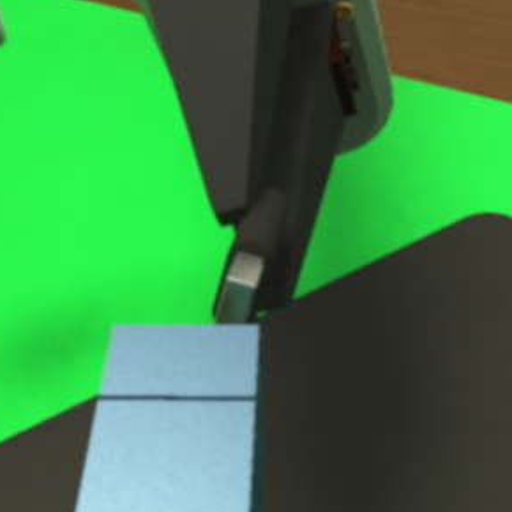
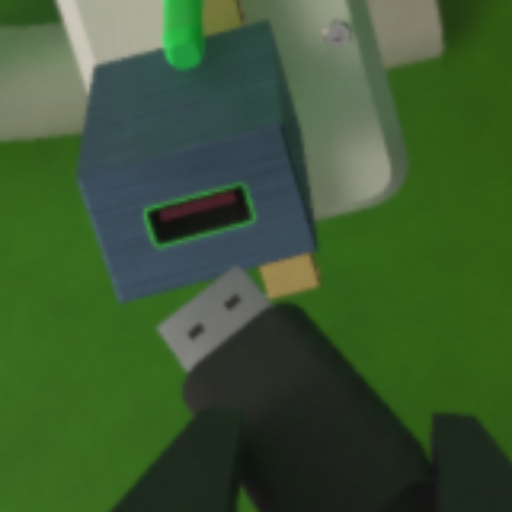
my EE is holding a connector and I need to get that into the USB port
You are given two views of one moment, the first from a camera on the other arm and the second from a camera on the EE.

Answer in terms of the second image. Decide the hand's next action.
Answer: Swing the connector's back end 20 degrees left, pivoting on its tip. Roll it 16 degrees clockwise, as seen from its back end. Move the connector 0.7 mm left and 4.4 mm toward the camera. Then push it straight in.
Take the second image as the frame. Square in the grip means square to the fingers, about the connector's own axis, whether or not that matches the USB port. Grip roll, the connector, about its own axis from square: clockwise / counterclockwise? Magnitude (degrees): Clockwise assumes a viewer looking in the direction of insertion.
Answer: Counterclockwise, 32 degrees
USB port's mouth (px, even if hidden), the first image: [193, 392]
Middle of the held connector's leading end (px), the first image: [231, 317]
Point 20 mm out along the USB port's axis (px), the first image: [204, 296]
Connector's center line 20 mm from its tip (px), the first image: [247, 270]
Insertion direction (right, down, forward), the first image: [-0.02, 0.70, -0.71]
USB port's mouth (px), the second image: [199, 215]
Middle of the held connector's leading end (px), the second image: [206, 306]
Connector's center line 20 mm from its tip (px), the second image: [272, 391]
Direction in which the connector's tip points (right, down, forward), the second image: [-0.43, -0.28, 0.86]
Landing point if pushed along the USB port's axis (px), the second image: [205, 245]
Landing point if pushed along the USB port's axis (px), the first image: [225, 390]
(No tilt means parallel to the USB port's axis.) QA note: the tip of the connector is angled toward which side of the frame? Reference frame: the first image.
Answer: Left
